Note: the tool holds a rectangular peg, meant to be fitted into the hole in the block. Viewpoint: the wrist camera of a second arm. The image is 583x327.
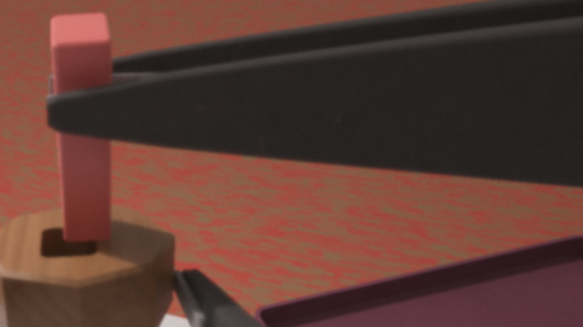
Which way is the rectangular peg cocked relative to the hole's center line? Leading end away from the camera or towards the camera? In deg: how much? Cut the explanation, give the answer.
Away, 15 deg
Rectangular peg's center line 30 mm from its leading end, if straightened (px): (80, 71)
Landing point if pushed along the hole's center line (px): (86, 230)
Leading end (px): (86, 222)
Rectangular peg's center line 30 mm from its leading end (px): (82, 83)
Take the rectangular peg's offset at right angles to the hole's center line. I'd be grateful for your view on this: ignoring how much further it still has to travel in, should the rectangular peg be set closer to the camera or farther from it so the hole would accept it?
closer
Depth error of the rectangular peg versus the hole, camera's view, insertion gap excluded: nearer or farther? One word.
farther
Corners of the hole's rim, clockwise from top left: (41, 228), (94, 225), (98, 255), (39, 258)
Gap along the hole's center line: 1.8 mm
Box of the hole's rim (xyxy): [39, 225, 98, 258]
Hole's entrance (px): (68, 241)
